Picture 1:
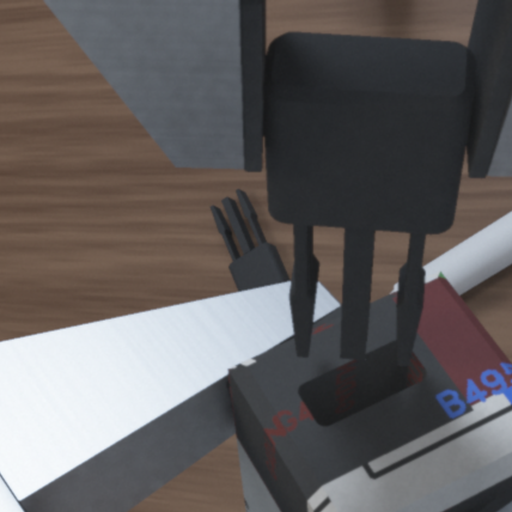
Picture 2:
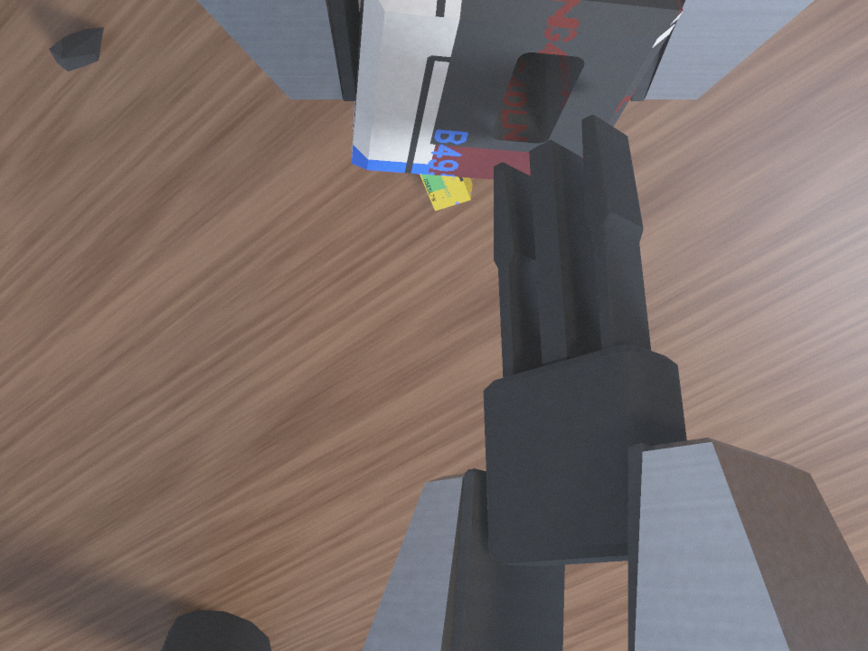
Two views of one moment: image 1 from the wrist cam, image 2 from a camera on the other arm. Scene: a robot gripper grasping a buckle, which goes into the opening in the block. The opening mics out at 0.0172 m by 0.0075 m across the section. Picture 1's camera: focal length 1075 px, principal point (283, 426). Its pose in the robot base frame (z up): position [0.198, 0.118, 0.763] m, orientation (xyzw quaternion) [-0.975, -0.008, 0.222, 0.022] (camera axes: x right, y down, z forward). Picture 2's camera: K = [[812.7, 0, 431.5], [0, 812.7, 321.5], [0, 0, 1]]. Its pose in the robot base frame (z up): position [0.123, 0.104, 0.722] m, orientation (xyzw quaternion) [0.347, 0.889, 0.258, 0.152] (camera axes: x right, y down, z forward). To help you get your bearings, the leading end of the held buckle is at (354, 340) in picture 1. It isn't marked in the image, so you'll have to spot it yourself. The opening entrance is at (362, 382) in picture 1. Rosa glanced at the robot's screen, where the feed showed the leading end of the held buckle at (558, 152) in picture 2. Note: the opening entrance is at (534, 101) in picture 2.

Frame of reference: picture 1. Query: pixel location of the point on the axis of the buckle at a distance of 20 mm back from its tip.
(359, 240)

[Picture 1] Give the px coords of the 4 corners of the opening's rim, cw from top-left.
(294, 387), (402, 336), (431, 376), (321, 429)

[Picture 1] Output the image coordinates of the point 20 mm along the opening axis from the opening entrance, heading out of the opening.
(369, 294)

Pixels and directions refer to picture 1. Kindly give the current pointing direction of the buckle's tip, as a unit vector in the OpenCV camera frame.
[0.03, 0.52, 0.86]

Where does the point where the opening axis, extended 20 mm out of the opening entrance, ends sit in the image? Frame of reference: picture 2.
(541, 254)

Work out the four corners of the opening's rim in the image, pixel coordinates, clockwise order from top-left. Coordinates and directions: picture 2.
(520, 51), (587, 57), (546, 144), (488, 139)

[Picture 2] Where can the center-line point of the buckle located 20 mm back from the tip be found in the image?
(570, 314)

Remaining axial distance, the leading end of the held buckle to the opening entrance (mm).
6.7 mm

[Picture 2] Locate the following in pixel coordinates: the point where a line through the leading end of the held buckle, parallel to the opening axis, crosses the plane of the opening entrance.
(555, 103)

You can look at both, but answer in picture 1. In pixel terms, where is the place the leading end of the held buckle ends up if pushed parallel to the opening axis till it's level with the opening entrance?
(352, 368)

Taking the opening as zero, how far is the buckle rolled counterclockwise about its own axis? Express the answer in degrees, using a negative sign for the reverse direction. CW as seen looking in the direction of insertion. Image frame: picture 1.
-35

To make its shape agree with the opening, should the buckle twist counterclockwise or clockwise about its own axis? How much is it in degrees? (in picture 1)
35° counterclockwise

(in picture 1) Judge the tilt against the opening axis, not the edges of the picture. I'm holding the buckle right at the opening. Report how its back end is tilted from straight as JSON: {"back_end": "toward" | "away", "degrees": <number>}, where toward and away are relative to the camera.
{"back_end": "away", "degrees": 2}

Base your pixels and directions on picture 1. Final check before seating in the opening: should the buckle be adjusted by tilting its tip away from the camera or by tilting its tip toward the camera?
It should be adjusted by tilting its tip 2° away from the camera.

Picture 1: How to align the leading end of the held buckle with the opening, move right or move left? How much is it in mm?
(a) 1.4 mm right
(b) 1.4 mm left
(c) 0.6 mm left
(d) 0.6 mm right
a

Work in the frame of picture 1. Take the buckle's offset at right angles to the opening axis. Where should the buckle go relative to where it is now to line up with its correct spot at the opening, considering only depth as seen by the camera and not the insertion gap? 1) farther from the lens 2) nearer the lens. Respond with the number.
2

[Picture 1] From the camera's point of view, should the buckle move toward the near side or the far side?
Toward the near side.

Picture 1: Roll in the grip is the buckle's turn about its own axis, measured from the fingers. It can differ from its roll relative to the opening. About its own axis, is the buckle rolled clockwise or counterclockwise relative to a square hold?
Clockwise

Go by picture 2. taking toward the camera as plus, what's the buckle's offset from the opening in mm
-0.7 mm

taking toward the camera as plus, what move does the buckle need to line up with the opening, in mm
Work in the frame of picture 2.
+0.7 mm
